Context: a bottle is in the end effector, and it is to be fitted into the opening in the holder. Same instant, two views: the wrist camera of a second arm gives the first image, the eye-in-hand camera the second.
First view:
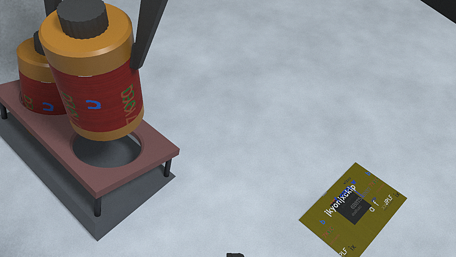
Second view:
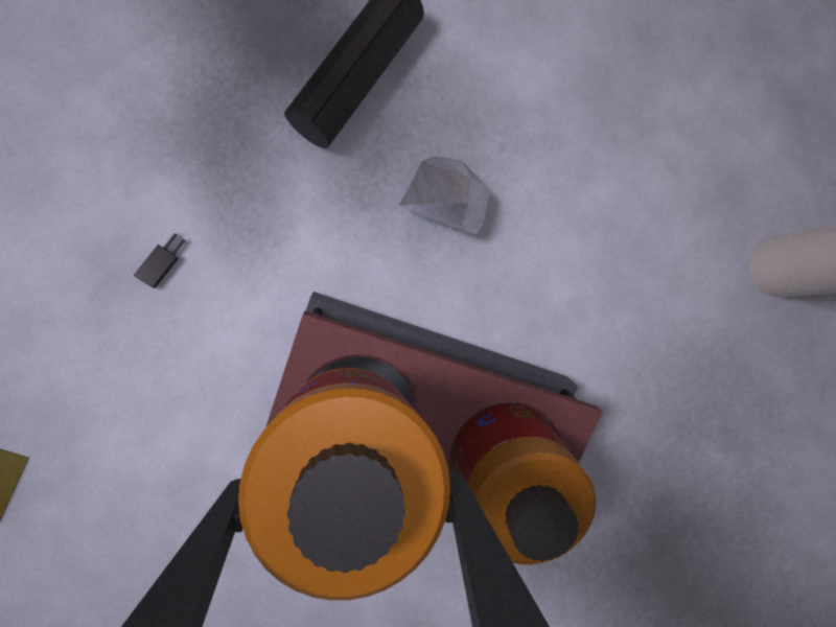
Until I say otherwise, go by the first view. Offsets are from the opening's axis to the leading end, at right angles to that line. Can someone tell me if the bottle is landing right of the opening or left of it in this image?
It's landing left of it.
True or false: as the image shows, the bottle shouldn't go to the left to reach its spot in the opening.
True
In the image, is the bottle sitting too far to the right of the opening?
No
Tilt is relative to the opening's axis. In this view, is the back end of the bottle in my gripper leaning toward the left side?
Yes
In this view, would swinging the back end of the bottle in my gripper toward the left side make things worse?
Yes
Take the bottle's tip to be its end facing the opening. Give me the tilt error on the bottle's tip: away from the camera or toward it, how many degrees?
Away from the camera, 12°
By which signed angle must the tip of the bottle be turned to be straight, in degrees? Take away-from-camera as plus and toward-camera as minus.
-12°
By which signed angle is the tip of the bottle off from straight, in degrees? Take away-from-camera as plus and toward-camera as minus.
+12°
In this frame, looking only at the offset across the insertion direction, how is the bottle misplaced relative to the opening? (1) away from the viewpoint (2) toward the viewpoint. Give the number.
2
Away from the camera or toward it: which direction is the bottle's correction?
Away from the camera.
